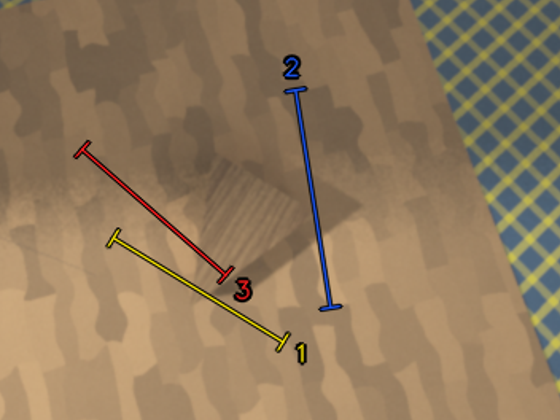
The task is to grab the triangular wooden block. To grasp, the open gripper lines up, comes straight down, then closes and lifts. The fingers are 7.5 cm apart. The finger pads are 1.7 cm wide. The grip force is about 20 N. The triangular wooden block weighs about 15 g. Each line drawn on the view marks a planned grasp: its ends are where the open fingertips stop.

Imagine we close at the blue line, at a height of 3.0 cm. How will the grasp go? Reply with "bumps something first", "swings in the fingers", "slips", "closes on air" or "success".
closes on air
